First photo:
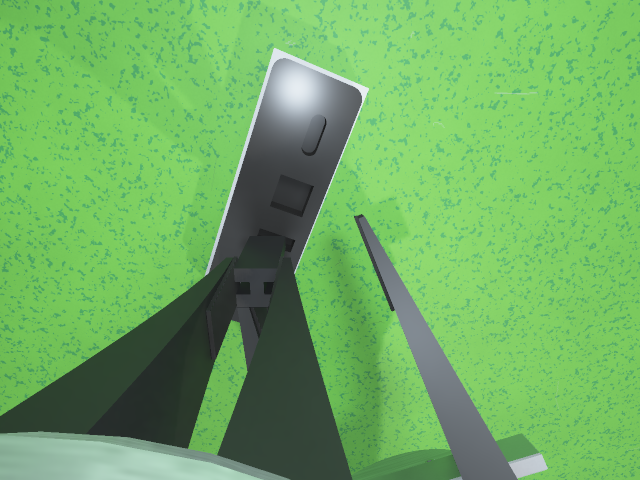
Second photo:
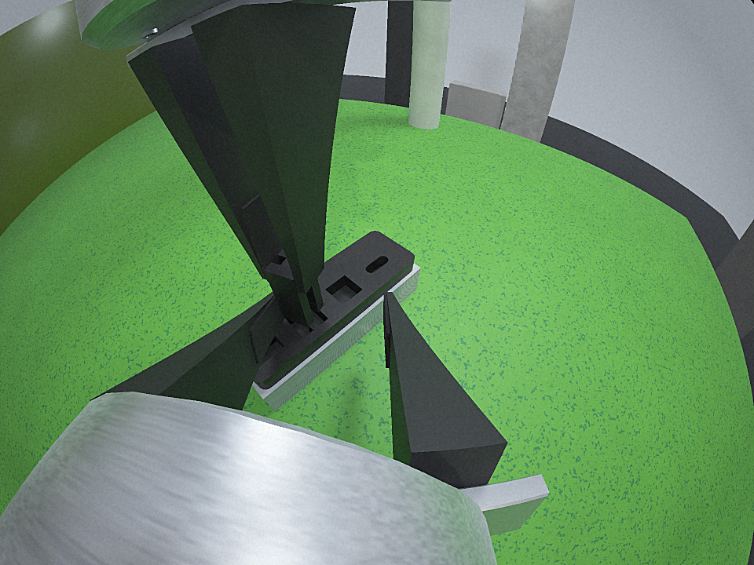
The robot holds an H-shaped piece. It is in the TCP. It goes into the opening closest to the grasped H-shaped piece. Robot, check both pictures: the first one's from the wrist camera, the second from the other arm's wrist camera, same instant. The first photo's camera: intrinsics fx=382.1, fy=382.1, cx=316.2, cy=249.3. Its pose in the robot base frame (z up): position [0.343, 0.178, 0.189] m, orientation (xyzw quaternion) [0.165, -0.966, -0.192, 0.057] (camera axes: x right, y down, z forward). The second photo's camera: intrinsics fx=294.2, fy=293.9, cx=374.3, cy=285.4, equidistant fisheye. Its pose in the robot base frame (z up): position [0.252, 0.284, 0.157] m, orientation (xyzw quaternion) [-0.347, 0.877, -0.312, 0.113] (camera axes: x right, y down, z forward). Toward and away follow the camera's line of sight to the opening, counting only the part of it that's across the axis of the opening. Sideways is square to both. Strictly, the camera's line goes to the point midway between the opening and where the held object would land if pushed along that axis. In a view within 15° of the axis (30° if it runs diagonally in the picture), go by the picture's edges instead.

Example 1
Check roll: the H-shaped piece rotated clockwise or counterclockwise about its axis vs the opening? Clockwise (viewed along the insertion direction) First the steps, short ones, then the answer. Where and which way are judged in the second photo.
Across its tip, its midline runs from (295, 322) to (311, 300)
Matched to the opening, that would run from (291, 320) to (315, 302)
So it's rolled about 21° counterclockwise
Answer: counterclockwise

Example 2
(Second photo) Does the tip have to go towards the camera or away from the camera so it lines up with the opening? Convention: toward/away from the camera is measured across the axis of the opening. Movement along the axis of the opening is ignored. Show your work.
The second photo: tip at (303, 311), opening at (306, 318)
The first photo: tip at (268, 252), opening at (271, 250)
Let g be the gap along the axis, d the offset away from the second photo's camera, and s the offset to the right in the second photo
s ≈ -0.1 mm
In the second photo it looks 3.9 mm out along the axis: 0.56 g + 0.83 d = 3.9
In the first photo it looks 1.1 mm out along the axis: 0.4 g - 0.51 d - 0.76 s = 1.1
Solving: g = 4.6 mm, d = 1.6 mm
Answer: towards

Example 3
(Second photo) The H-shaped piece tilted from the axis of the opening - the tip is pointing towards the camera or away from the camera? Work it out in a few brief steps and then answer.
If it were straight, the H-shaped piece would be seen about 36° from end-on
It's seen about 39° from end-on
Its rear end leans 39 - 36 = 3° away from the camera, so its tip points towards the camera
Answer: towards

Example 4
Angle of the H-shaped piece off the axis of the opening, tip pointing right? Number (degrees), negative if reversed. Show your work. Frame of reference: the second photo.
Tip at (303, 311)
30 mm back along its center line: (290, 270)
If it were straight, that would be at (292, 273)
The difference has a component of 0.9 px left
At about 2.24 px/mm, that's 0.9 / 2.24 = 0.4 mm
Its rear end leans asin(0.4 / 30) = 1° that way, so its tip points right
Answer: +1
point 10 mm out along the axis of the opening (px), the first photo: (270, 259)
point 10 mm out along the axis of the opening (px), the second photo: (302, 307)
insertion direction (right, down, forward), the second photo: [-0.02, 0.63, 0.78]
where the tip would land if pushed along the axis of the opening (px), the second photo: (305, 315)
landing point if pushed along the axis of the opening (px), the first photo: (269, 248)
